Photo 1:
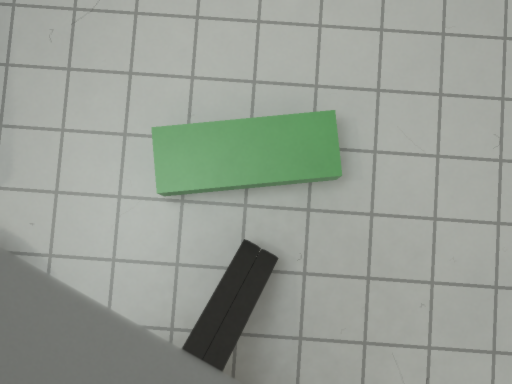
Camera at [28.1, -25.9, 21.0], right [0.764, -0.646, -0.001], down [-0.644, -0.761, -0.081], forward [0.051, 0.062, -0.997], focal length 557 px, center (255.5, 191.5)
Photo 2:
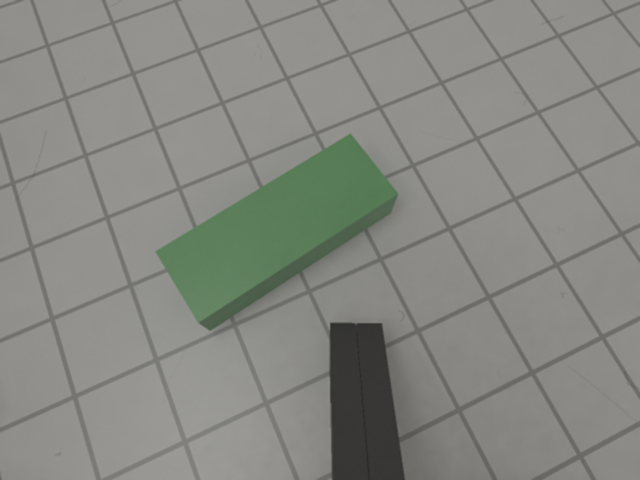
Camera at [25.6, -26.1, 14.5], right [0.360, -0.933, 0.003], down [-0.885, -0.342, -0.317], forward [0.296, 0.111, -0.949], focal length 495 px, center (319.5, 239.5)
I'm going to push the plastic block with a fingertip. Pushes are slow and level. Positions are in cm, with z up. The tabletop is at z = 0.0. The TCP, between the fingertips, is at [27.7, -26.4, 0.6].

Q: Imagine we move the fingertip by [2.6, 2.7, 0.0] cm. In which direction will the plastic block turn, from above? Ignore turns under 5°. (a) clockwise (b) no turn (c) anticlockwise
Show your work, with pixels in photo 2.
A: The push goes from [354, 334] to [299, 218].
In photo 2, it goes mostly up.
The center of mass is at [281, 230].
The push's line passes right of the center of mass.
Pushing up, right of the center of mass, turns it counterclockwise.
Answer: c

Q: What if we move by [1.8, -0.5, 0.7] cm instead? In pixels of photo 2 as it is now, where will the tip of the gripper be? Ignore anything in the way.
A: [396, 277]

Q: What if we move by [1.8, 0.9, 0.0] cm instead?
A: [345, 264]
